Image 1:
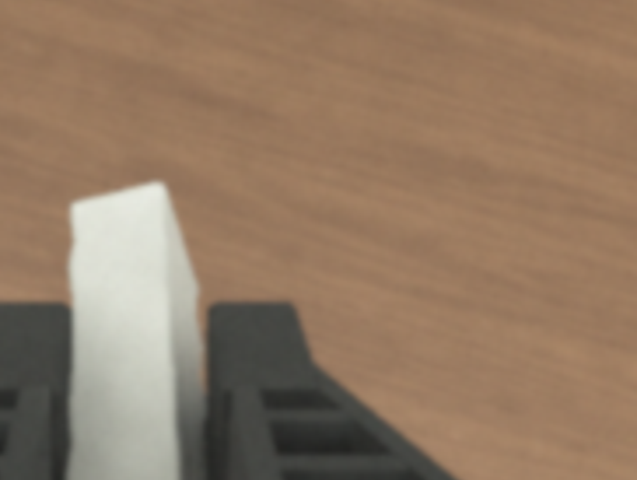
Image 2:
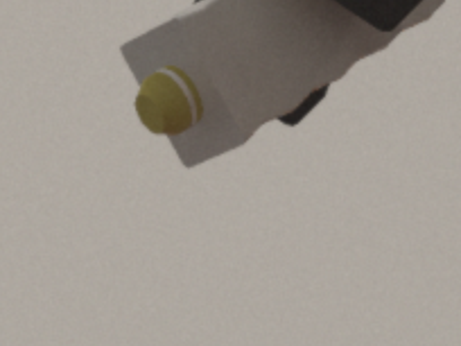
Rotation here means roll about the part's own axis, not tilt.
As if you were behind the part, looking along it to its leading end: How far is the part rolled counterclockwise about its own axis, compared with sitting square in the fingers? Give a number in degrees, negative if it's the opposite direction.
16

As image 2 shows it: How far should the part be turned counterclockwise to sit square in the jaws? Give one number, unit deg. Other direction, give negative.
16

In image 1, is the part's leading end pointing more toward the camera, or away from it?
Away
